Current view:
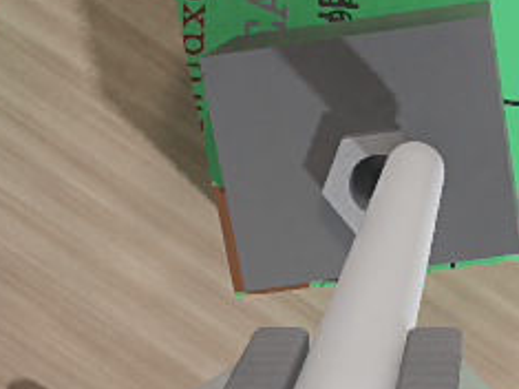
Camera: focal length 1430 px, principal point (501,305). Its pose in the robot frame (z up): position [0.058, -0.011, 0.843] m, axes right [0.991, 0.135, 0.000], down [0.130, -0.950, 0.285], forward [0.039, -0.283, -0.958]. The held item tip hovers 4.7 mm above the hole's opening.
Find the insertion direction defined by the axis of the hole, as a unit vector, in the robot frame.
[0.00, 0.00, -1.00]
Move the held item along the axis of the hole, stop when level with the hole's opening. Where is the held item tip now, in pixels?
(416,165)
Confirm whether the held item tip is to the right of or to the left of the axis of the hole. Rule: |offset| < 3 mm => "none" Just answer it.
Right
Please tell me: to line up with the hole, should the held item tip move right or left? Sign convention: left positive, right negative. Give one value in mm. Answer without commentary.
6.2
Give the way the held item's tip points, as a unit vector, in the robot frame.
[0.00, 0.00, -1.00]
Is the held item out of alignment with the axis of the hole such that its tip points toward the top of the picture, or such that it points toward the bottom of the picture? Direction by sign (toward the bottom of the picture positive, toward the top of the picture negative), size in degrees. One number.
0
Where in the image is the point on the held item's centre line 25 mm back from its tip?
(404,204)
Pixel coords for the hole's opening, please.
(379,185)
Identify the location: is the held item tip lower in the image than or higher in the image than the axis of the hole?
Higher
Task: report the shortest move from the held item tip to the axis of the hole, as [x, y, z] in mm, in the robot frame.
[-5.7, -4.1, 0.0]
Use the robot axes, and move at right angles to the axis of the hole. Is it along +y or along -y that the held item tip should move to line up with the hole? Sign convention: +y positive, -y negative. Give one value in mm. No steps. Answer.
-4.1
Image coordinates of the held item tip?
(414,171)
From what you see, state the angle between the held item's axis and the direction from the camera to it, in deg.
12
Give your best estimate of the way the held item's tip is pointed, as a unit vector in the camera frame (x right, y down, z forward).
[0.00, -0.29, 0.96]
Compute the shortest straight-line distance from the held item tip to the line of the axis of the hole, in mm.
7.1
